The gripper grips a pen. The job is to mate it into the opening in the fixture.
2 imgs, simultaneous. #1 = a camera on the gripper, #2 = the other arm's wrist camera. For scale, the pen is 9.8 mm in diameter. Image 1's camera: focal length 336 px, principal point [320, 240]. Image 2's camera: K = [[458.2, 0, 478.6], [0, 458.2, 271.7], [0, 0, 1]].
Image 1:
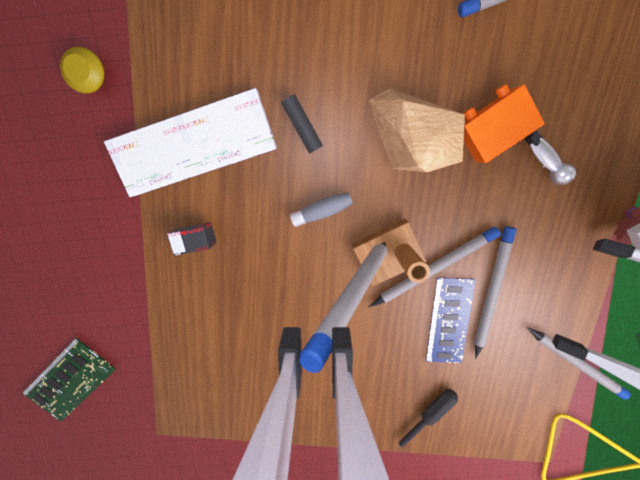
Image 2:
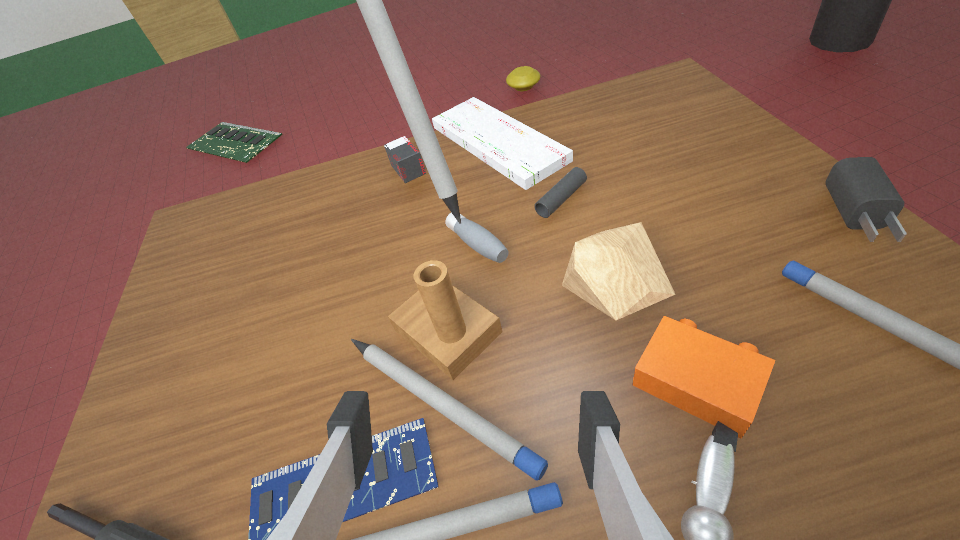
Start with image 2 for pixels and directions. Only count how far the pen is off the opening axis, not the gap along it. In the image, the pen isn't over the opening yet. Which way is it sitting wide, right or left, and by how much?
Right, 21 mm
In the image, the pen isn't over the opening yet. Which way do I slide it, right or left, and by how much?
Left, 21 mm
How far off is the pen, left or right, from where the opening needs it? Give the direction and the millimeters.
21 mm right
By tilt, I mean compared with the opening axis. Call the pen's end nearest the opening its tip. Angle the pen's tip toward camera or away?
away
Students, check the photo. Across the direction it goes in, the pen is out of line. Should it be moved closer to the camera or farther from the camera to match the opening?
Closer
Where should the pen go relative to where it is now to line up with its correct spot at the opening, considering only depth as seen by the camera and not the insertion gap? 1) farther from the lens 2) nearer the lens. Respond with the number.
2
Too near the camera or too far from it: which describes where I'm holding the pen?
Too far from it.
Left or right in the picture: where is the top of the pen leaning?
Left
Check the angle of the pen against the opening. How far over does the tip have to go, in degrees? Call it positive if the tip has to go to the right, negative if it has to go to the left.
-6°
